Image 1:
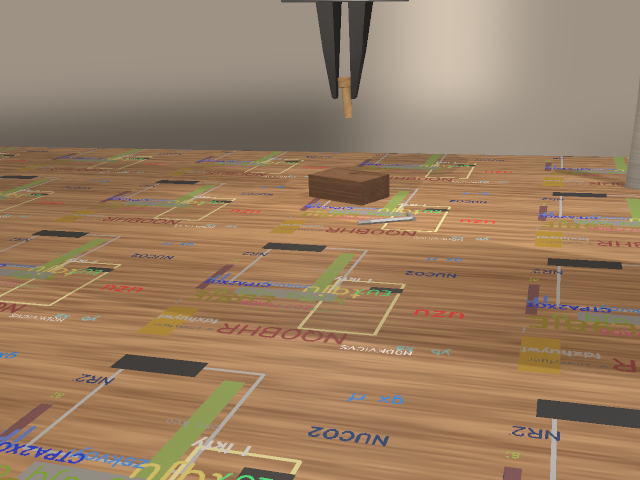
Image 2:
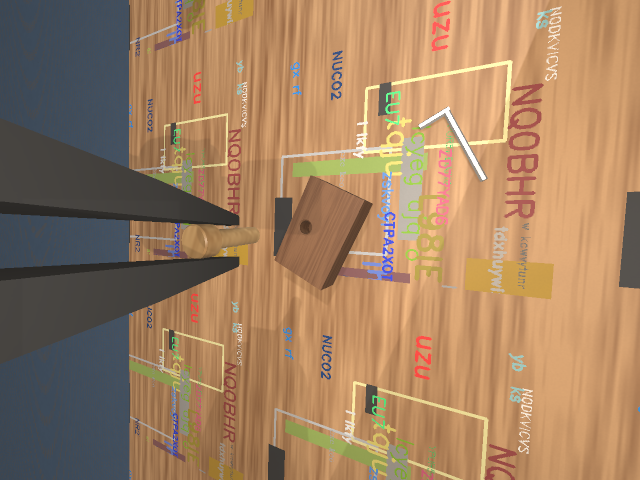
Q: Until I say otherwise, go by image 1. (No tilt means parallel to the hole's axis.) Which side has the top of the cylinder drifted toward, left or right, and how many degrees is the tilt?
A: Left, 3.5°

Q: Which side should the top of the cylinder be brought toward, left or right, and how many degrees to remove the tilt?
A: Right, 3.5°

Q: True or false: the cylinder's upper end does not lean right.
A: true

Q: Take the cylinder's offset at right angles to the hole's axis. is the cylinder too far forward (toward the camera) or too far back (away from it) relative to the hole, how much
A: too far back, 3 mm

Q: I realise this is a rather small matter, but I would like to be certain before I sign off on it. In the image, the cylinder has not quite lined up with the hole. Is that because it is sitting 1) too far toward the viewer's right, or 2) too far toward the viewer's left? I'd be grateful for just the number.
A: 2

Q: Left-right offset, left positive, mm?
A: 3 mm
